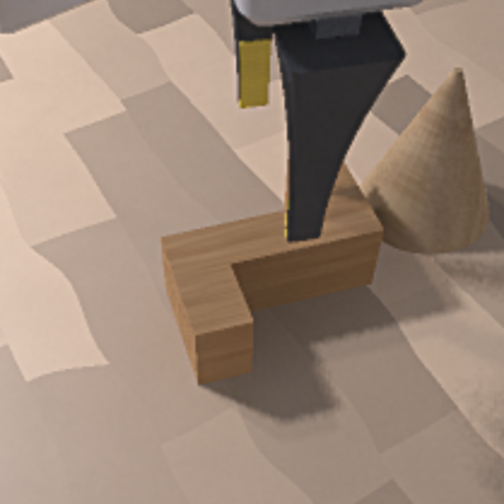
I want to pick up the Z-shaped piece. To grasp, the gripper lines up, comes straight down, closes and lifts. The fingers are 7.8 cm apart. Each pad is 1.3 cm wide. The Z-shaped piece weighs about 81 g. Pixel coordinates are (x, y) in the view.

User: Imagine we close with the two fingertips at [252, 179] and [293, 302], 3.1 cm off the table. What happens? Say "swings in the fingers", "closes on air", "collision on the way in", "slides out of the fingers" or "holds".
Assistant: holds
